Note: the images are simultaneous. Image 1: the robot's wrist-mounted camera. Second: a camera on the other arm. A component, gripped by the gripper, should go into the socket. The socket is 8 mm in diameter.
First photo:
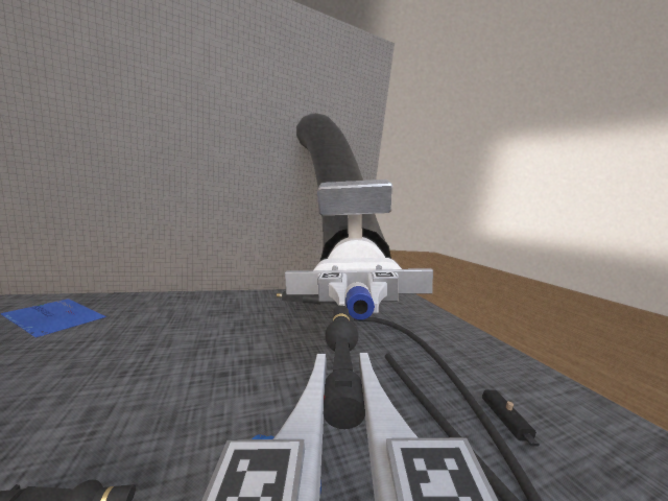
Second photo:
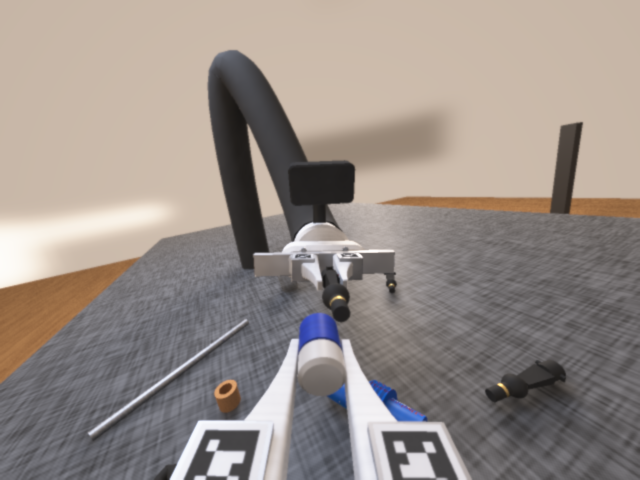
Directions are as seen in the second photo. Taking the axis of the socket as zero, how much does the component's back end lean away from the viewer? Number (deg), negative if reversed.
8.0

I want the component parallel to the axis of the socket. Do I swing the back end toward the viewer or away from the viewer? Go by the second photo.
toward

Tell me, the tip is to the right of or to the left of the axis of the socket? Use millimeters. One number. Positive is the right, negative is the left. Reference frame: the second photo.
10.5

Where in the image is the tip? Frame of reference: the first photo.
[340, 311]

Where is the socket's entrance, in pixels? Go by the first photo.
[360, 307]

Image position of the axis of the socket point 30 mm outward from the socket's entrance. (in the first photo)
[367, 334]

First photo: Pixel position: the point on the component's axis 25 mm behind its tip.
[342, 344]

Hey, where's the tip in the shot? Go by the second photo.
[341, 314]

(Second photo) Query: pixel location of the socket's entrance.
[318, 328]

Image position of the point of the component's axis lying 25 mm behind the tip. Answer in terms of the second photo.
[334, 293]

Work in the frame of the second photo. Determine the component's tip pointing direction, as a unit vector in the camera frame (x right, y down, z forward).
[0.05, 0.16, -0.99]

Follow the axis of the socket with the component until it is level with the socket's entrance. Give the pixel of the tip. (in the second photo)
[344, 325]

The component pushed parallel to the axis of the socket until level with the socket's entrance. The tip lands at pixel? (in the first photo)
[340, 305]
